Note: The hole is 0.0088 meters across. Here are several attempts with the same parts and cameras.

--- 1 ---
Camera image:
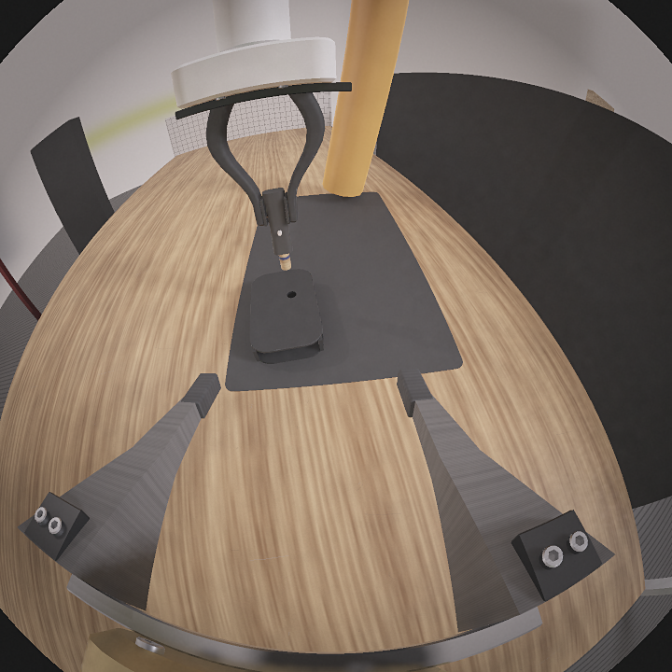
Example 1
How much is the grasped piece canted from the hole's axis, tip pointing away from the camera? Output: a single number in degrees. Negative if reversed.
0.0
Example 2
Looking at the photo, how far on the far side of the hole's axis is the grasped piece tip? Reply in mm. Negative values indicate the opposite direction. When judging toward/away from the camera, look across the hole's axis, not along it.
0
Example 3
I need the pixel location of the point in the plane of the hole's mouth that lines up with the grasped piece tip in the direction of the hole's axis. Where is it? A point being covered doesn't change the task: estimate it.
(291, 294)

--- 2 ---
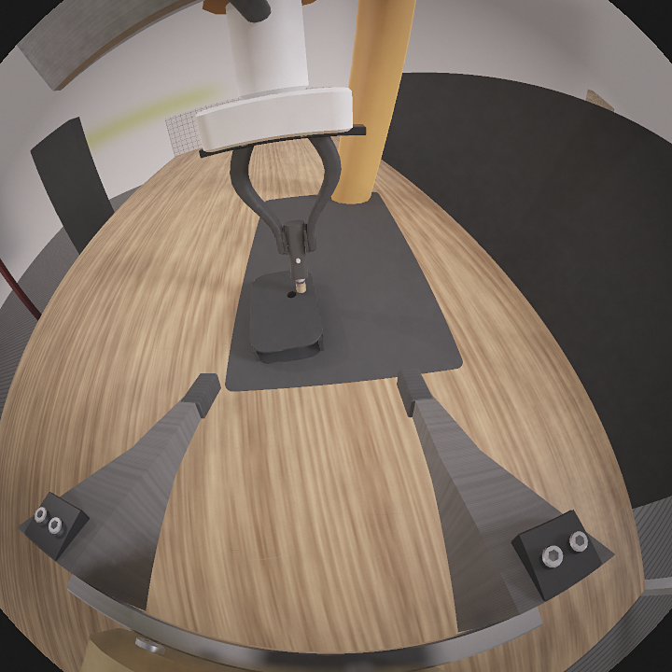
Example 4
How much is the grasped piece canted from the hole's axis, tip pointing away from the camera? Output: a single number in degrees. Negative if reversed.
-1.2
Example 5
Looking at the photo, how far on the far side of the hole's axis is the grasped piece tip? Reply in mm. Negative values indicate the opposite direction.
2
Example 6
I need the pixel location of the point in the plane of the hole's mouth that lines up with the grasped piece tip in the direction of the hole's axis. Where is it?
(301, 291)
